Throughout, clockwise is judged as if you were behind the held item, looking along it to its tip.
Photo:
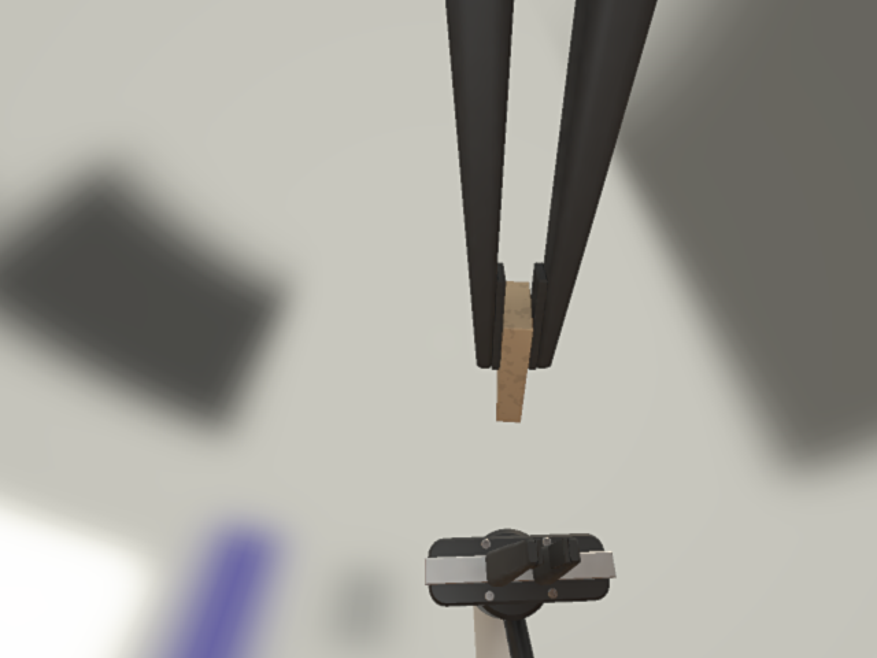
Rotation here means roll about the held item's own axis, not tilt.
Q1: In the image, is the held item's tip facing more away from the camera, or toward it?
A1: away
